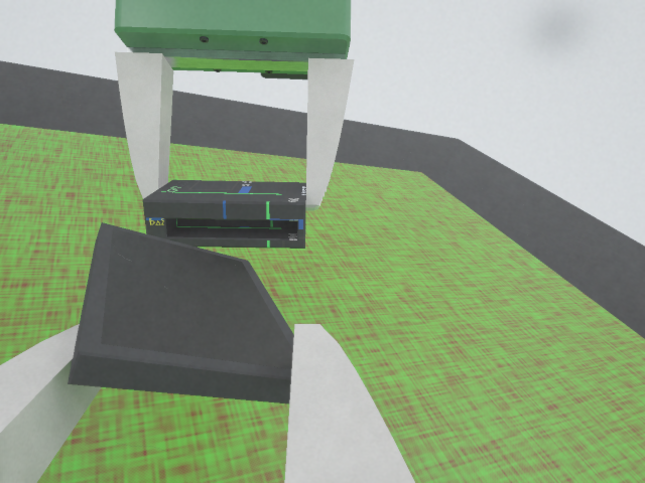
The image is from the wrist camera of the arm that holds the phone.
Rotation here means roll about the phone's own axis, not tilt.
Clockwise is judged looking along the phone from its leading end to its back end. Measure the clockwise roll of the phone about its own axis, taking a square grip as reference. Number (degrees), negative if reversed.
-23
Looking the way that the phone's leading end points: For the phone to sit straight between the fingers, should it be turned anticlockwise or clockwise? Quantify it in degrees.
Anticlockwise, 23°
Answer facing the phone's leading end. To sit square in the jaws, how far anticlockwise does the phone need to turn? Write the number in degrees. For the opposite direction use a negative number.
-23
